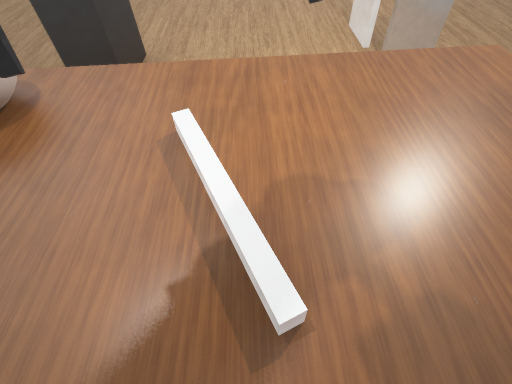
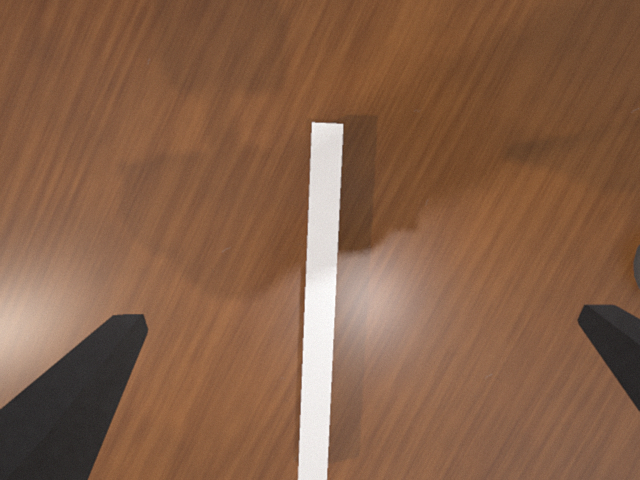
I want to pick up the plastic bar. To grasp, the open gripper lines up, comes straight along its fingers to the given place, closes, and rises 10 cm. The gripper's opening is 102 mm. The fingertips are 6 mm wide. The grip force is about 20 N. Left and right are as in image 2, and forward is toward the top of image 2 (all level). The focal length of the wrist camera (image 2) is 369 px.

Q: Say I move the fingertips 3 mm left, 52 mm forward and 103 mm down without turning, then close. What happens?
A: The fingers miss it, and close on air.
